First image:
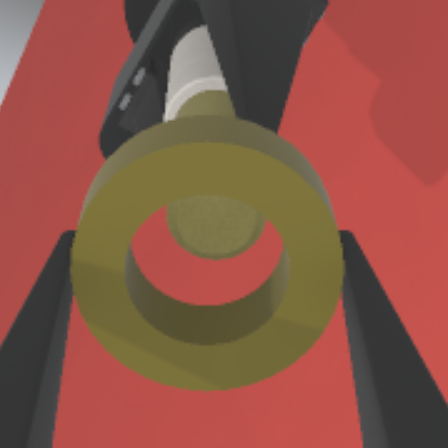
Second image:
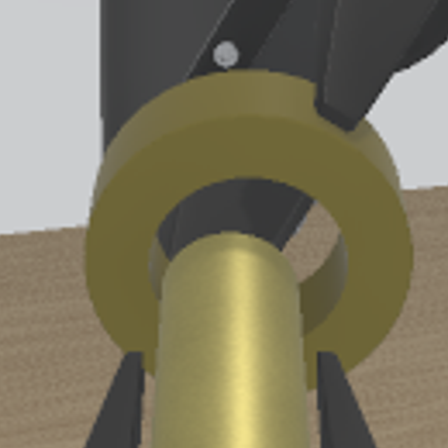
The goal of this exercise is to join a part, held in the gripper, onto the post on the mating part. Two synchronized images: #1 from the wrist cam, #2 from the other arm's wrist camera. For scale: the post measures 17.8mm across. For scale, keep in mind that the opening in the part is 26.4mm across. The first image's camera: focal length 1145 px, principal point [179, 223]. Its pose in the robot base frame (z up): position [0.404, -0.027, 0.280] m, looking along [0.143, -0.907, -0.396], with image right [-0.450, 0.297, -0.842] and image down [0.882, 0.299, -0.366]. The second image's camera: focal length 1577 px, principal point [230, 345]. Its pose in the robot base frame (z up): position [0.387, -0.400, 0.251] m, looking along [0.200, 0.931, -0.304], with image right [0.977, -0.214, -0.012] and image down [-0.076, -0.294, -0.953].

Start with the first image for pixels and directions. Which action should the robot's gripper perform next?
It's lined up and straight, so push it straight on.
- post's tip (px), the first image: [216, 217]
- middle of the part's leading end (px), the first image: [206, 236]
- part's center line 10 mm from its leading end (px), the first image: [206, 260]
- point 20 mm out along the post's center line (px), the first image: [217, 264]
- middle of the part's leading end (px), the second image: [248, 267]
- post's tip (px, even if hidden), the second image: [230, 286]
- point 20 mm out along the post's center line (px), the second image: [230, 215]
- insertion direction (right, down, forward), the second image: [0.00, 0.53, -0.85]
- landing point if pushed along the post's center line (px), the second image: [248, 283]
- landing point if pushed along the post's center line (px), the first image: [206, 227]
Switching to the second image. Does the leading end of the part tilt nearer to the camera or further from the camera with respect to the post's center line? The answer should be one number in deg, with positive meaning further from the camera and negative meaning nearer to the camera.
0
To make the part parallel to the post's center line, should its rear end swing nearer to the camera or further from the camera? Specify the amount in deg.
0°
